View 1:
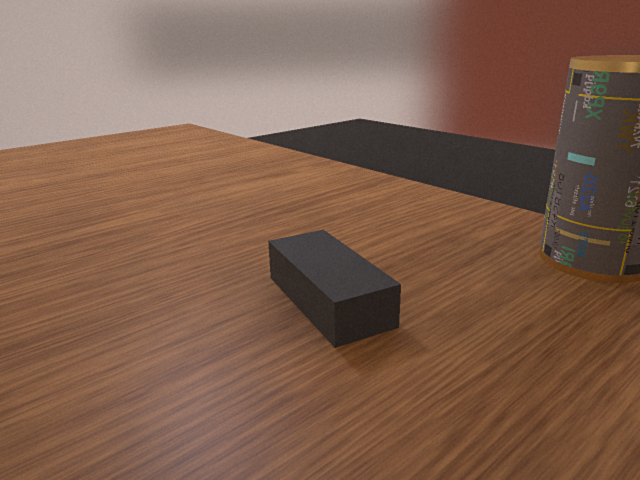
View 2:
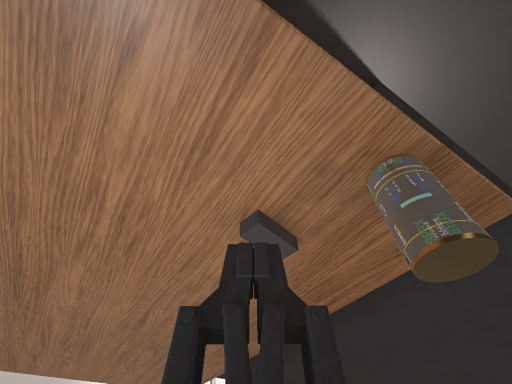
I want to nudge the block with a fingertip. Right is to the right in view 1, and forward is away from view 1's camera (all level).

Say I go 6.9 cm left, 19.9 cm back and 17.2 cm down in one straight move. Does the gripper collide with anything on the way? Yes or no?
Yes
